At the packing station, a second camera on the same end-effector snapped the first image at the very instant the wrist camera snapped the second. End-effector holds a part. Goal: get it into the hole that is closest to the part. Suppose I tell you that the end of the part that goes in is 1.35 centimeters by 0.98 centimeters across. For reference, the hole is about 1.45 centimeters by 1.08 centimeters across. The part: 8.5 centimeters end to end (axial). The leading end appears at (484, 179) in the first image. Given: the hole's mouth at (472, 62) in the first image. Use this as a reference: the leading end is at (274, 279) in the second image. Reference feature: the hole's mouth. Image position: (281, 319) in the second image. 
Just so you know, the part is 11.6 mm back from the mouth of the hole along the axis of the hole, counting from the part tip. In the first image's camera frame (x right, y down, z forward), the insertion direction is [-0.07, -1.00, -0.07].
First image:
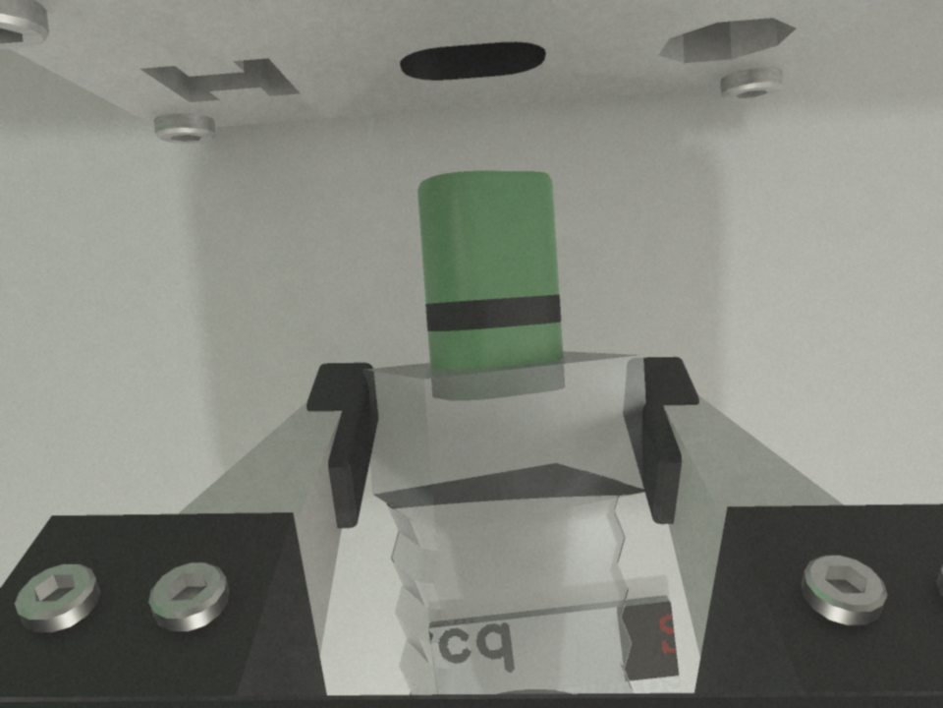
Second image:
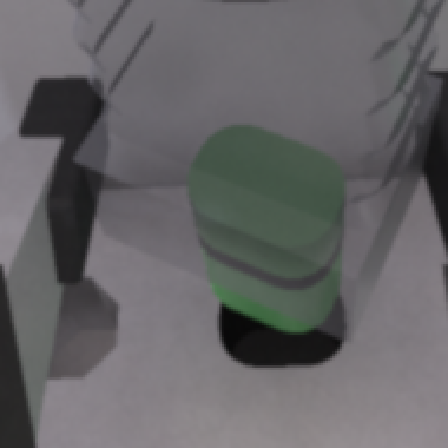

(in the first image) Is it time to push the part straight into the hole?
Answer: Not yet. Twist the part 26.4° counterclockwise, as seen from its tail end. Then push it straight in.

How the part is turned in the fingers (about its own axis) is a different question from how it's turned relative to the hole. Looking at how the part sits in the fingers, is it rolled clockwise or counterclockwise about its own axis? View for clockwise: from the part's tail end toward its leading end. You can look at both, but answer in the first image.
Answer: Clockwise
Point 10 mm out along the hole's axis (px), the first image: (479, 163)
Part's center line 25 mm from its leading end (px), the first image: (501, 423)
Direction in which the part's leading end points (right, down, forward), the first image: [-0.07, -1.00, -0.07]
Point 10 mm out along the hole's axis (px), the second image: (279, 287)
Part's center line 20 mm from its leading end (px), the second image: (266, 192)
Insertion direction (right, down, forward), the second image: [0.08, 0.56, 0.82]
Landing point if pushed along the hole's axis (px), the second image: (278, 317)
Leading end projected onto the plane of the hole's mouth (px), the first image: (476, 63)
